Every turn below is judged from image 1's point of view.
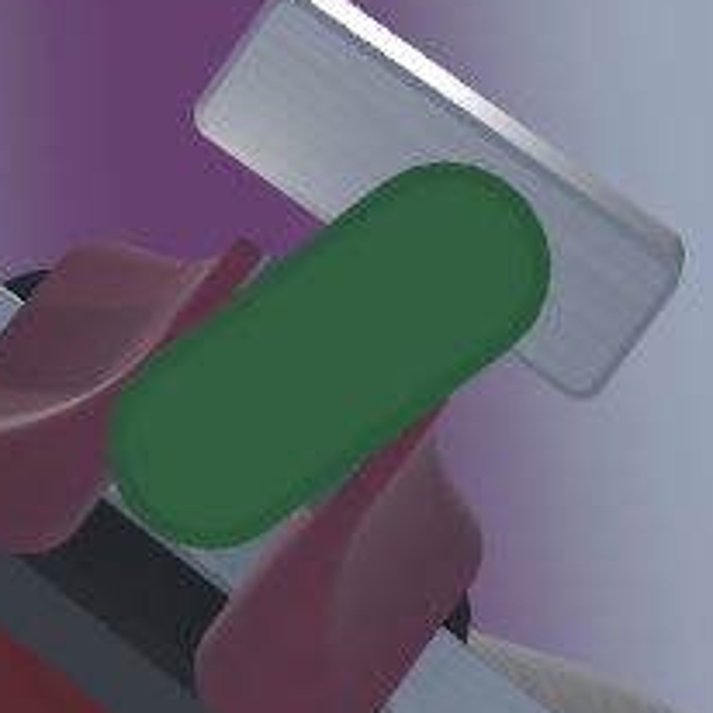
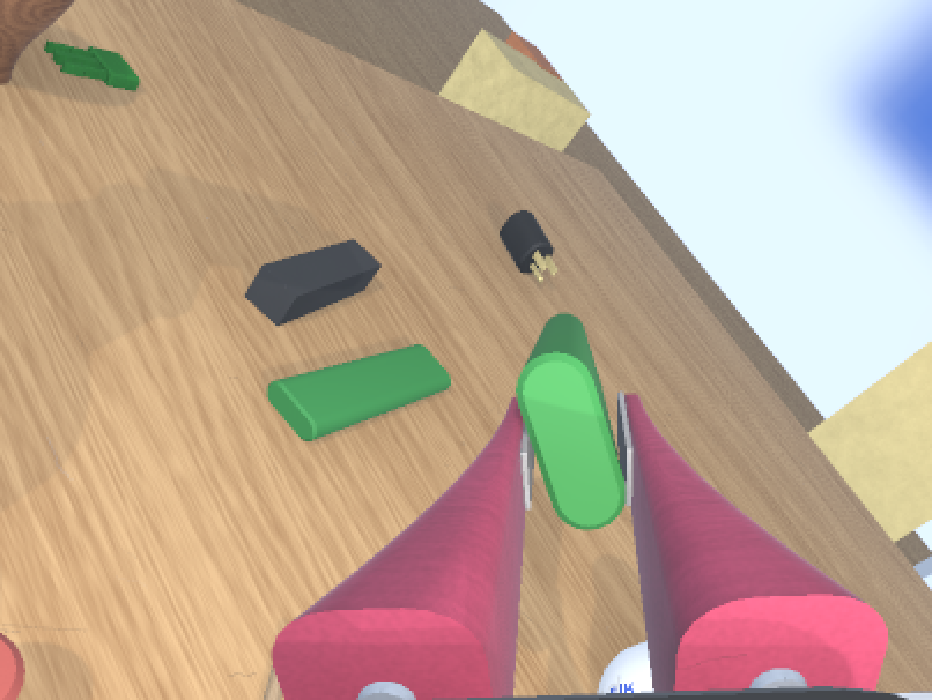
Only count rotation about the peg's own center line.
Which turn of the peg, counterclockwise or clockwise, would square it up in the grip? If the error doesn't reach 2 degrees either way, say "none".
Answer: counterclockwise

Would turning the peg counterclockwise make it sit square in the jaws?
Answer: yes
